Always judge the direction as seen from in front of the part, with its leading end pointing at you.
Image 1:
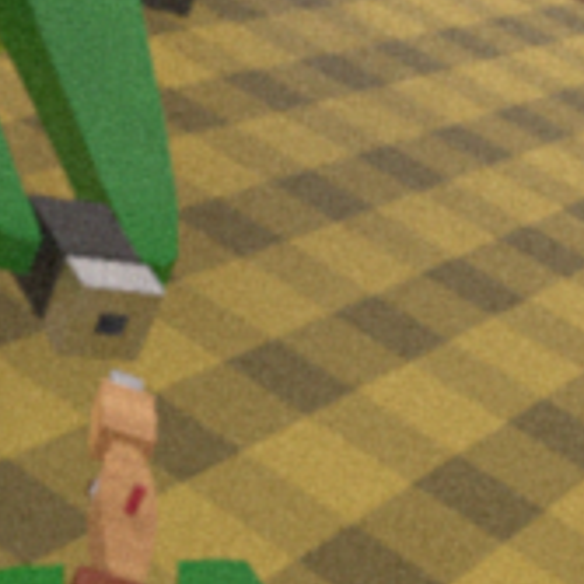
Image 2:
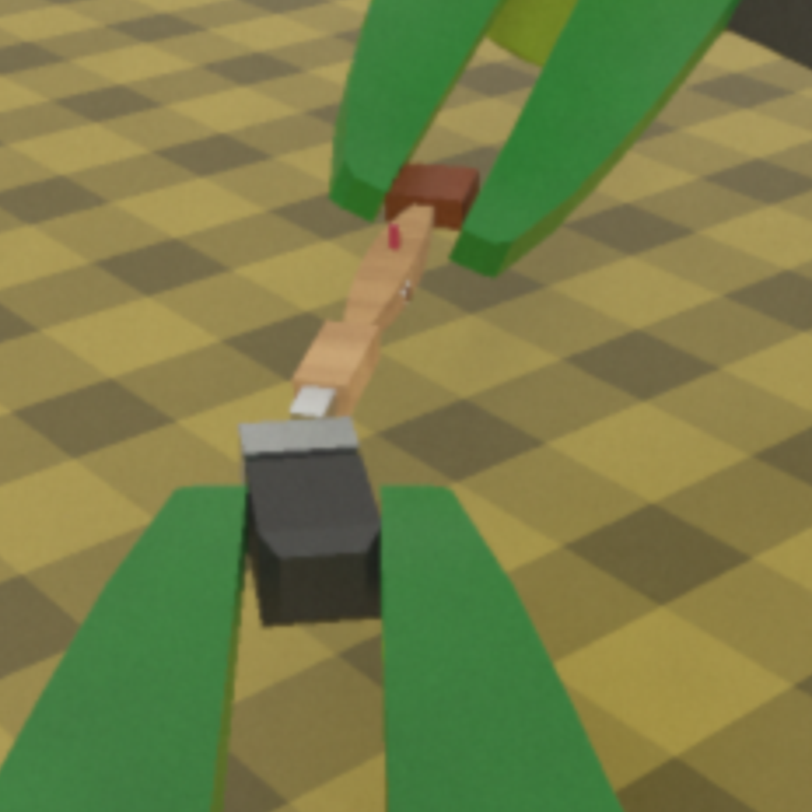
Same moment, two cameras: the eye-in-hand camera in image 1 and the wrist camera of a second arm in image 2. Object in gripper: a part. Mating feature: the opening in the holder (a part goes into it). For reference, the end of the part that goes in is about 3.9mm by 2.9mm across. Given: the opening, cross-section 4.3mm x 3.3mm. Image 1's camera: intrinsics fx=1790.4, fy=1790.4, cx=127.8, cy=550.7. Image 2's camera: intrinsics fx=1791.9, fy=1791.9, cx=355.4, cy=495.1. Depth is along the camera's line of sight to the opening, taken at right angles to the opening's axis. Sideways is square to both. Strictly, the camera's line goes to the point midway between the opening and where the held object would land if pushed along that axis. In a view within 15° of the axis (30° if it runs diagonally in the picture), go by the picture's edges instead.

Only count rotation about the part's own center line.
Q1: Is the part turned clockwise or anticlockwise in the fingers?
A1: Anticlockwise
